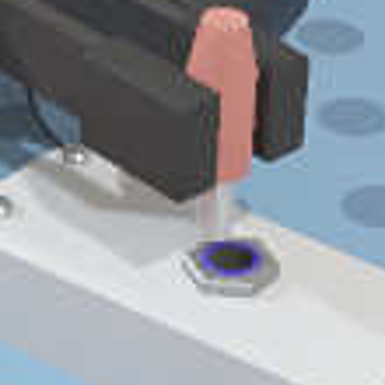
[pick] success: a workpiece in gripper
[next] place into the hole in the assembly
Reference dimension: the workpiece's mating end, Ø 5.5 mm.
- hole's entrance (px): (231, 258)
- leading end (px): (212, 235)
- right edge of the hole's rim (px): (254, 259)
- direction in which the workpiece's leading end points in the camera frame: [-0.14, 0.78, 0.61]
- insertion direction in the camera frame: [-0.12, 0.77, 0.63]
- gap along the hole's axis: 1.8 mm
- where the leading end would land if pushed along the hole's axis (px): (212, 246)
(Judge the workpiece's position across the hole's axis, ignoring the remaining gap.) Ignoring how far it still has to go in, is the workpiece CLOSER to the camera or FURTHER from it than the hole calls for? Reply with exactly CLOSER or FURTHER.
FURTHER
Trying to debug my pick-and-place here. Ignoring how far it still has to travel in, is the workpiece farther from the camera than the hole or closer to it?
Farther
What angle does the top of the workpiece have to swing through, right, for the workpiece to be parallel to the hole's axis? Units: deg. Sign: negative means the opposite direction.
-1
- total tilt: 2°
